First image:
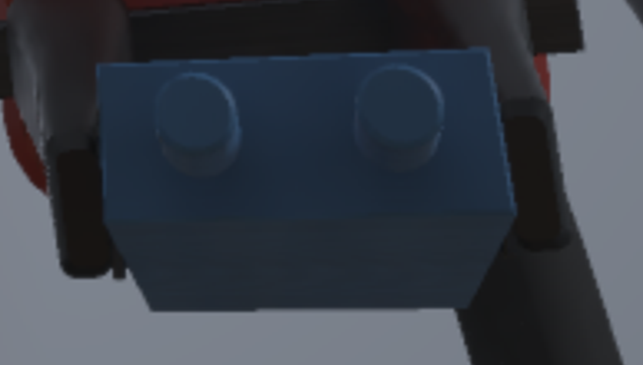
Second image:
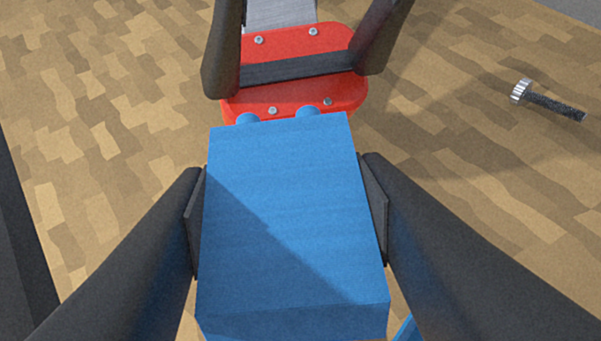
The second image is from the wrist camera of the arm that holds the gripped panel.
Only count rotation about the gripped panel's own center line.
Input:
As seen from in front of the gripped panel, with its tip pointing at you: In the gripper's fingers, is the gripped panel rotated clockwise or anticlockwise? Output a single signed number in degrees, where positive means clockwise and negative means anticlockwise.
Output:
2
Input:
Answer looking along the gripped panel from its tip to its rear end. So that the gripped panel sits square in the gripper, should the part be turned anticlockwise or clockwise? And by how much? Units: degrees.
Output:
anticlockwise, 2°
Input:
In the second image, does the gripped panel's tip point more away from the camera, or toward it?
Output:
away
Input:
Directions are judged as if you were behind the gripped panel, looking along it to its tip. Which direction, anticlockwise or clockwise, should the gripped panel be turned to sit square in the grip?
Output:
clockwise
